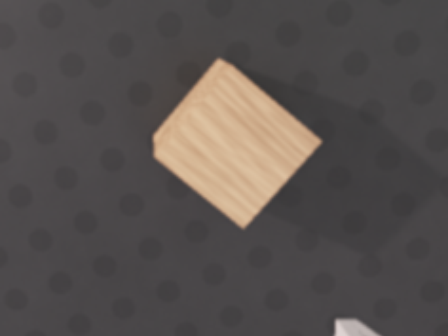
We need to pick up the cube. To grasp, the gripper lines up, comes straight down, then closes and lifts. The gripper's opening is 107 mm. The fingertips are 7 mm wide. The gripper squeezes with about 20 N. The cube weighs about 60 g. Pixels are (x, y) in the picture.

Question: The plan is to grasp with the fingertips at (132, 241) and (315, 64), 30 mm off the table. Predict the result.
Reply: It's held firmly, and lifts cleanly.
